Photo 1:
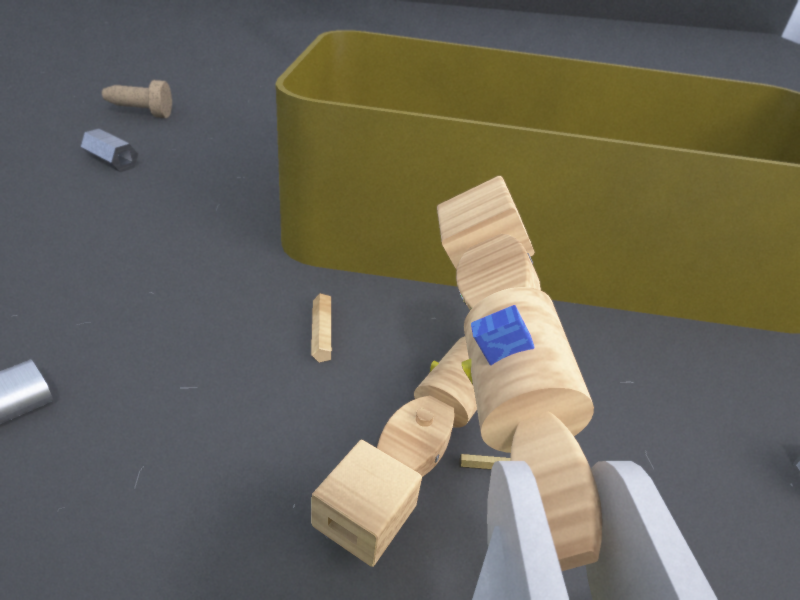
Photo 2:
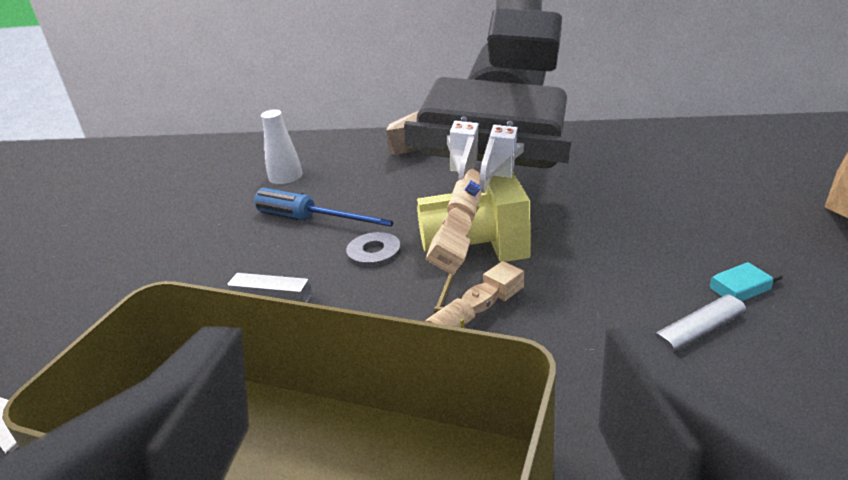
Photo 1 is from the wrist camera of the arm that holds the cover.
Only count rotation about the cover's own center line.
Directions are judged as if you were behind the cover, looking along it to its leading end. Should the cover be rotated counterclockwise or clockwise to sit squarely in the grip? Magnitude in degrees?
Clockwise, 28 degrees
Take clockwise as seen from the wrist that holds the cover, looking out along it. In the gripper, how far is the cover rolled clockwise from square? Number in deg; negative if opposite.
-28
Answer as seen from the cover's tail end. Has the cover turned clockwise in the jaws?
No
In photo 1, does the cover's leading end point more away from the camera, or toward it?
Away
